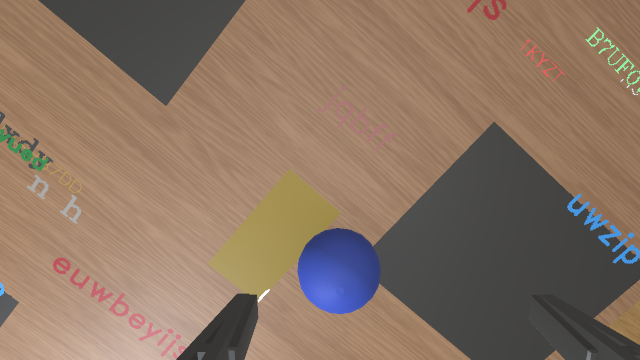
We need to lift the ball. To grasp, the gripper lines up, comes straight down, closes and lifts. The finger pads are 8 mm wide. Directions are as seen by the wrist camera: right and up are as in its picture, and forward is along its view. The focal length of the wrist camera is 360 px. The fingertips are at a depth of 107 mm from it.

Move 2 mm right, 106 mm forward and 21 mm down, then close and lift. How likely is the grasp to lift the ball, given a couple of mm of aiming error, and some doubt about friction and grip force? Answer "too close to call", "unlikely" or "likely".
likely
